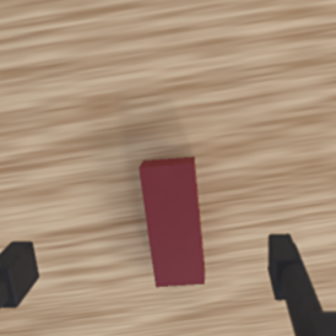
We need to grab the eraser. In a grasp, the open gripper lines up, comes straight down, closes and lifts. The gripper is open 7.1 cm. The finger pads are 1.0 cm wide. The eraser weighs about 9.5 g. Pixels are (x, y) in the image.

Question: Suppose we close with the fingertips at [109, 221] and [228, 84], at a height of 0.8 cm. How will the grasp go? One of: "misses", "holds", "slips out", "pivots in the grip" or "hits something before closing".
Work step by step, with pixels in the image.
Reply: Way in: clear.
The fingers overlap it by 0.3 cm from their tips.
They meet a corner or a slope.
That's too steep for friction to hold.
Answer: slips out
